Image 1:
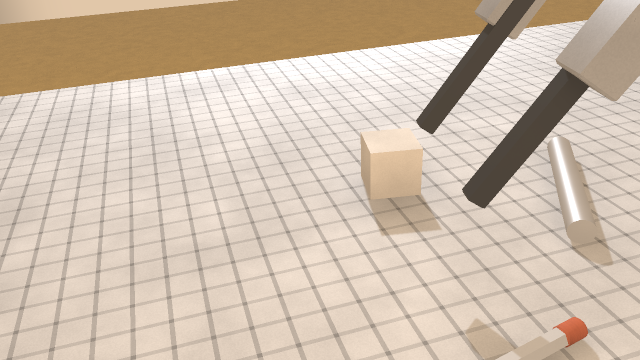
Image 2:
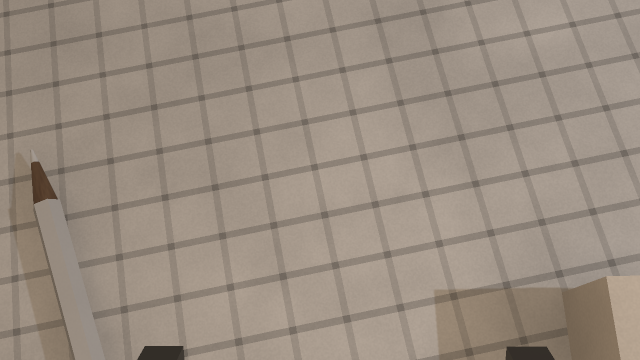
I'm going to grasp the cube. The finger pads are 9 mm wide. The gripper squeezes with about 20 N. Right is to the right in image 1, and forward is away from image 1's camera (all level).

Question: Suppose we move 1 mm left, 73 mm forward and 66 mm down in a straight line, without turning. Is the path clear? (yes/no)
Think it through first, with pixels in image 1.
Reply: Path of the gripper's tip: [444, 159] to [414, 197]
Height above the table: 65 mm to -1 mm
After 43 mm, a finger hits the cube at [416, 149].
Answer: no
